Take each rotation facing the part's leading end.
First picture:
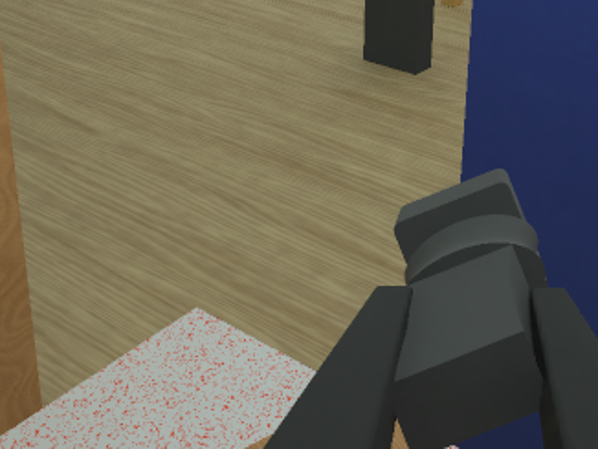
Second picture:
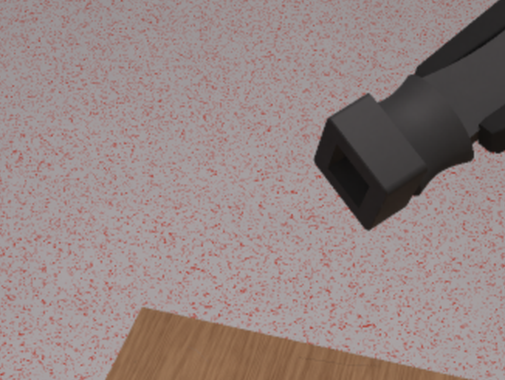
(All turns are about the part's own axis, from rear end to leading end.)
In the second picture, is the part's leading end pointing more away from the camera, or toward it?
toward
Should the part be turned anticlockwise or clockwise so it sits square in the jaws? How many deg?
23° anticlockwise
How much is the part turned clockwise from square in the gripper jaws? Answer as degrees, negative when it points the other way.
+23
